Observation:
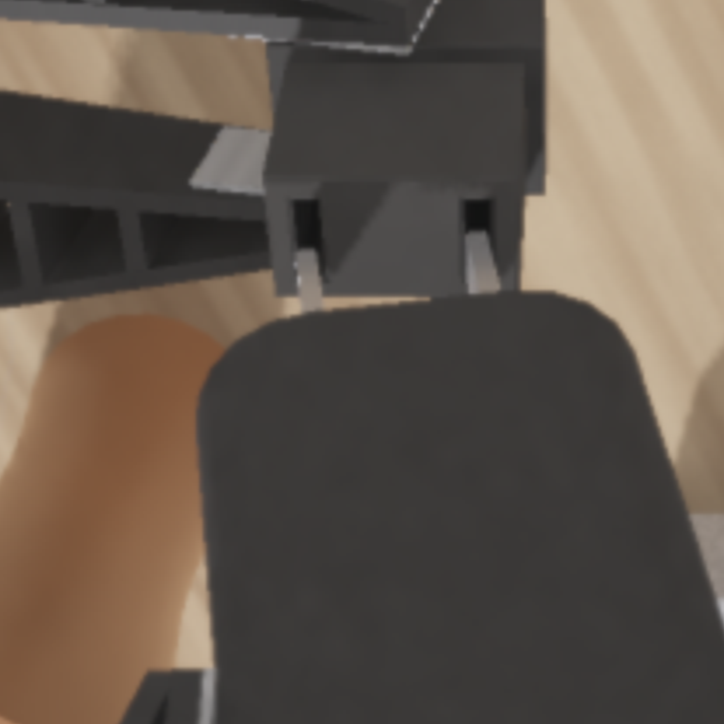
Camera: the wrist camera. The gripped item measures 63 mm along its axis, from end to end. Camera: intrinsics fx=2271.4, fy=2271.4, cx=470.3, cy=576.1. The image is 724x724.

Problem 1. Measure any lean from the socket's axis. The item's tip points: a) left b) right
a
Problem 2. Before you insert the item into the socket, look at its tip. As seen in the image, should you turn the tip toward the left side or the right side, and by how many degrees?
The right side, 10.1 degrees
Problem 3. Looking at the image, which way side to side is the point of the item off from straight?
Left
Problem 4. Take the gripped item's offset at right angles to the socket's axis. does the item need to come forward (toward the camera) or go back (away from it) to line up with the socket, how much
forward, 2.1 mm
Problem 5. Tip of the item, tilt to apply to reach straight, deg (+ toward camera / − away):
3.0°
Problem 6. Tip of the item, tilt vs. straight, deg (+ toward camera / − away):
-3.0°
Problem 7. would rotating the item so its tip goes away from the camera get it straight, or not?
no
